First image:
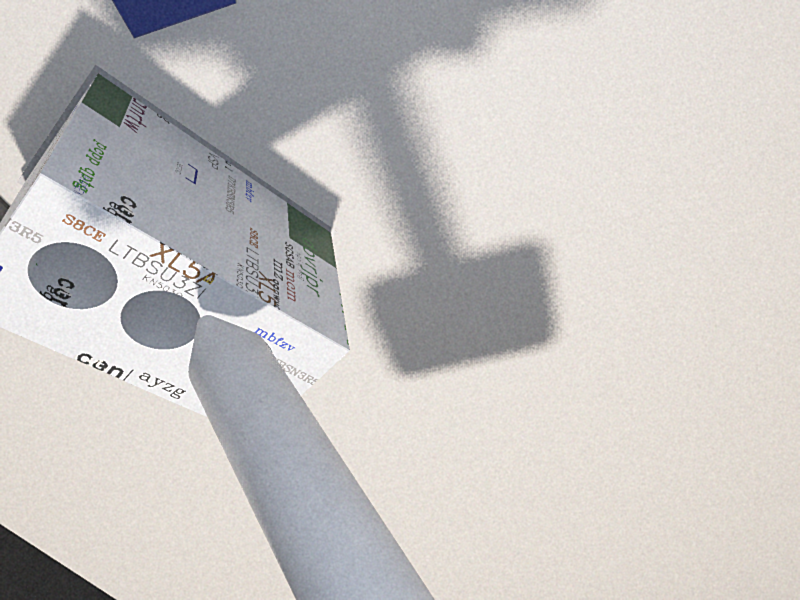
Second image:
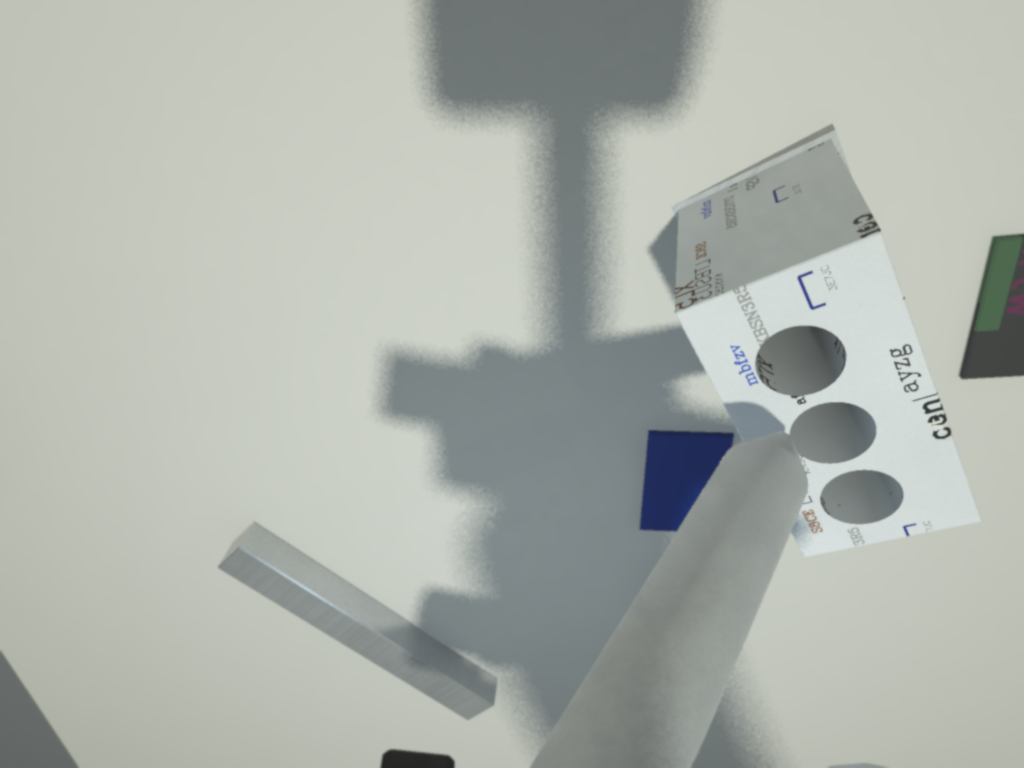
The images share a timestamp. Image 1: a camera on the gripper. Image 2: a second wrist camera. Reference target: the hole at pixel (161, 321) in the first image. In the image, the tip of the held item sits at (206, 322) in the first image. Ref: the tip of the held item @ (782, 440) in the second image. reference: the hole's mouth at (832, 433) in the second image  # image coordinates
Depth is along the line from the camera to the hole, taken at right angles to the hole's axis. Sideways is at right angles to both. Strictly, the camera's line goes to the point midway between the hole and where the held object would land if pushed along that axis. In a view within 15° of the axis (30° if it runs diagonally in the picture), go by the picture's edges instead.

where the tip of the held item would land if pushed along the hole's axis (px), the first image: (207, 308)
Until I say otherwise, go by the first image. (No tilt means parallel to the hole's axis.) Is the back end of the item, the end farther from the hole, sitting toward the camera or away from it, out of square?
Toward the camera
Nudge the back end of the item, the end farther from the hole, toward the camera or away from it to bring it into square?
Away from it
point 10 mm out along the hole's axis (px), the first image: (155, 350)
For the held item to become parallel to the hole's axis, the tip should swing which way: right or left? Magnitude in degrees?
right, 20°
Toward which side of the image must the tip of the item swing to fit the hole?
Right
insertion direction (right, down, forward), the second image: [0.21, -0.58, 0.79]
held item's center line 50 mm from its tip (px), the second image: (703, 592)
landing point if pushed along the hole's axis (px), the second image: (780, 425)
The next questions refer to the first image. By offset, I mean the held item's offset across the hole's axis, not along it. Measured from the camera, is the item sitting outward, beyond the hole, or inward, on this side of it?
Inward
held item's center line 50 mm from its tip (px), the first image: (298, 485)
